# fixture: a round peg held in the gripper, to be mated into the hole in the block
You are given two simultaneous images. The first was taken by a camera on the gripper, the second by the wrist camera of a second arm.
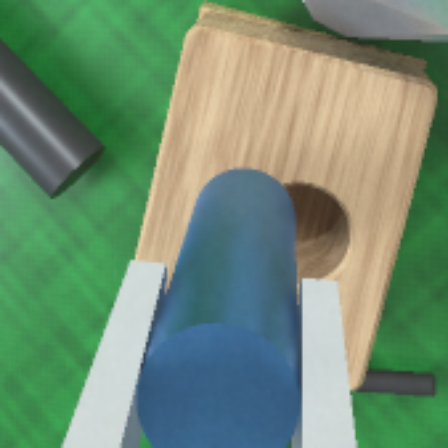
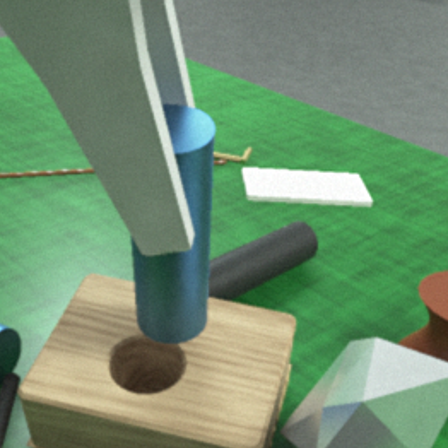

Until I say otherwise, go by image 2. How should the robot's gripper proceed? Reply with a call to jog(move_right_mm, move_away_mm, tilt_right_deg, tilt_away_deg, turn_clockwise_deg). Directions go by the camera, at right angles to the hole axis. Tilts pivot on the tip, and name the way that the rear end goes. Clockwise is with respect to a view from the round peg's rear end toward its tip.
jog(-9.5, -12.1, 0, 1, 0)
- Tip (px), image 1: [244, 217]
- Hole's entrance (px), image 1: [299, 236]
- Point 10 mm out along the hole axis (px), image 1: [299, 253]
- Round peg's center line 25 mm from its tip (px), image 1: [237, 263]
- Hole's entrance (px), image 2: [146, 363]
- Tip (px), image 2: [172, 317]
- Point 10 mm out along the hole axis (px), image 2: [144, 343]
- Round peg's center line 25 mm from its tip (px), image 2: [171, 262]
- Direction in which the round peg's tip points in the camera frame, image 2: [-0.04, 0.65, 0.76]
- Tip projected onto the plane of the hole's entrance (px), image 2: [172, 336]
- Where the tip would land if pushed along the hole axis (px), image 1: [246, 203]
